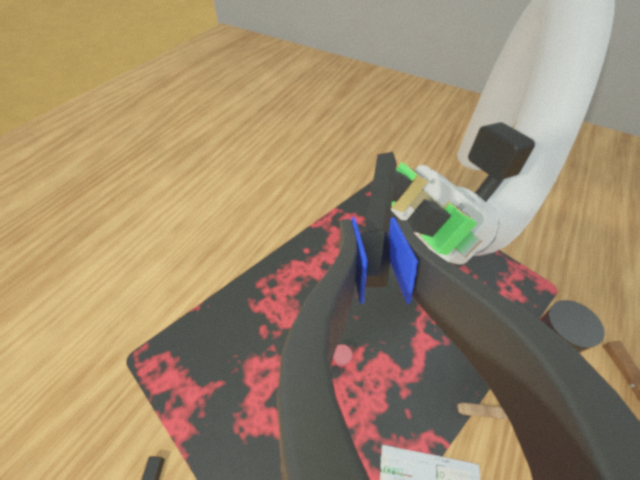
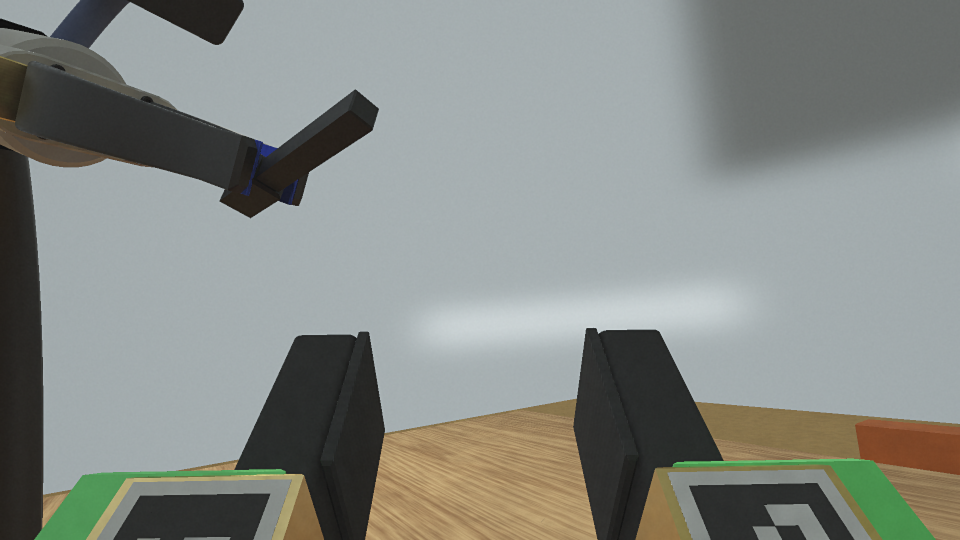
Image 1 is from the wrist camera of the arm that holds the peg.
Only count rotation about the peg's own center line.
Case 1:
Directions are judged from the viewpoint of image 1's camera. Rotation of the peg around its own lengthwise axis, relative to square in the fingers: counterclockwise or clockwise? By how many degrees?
26° counterclockwise
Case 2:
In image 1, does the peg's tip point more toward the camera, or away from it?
Away
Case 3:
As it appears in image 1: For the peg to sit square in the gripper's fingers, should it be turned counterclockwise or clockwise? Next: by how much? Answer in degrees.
26° clockwise
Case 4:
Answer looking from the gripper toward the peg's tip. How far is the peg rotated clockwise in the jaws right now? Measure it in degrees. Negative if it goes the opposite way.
-26
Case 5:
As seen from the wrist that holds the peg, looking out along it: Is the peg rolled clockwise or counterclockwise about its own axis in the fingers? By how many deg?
26° counterclockwise
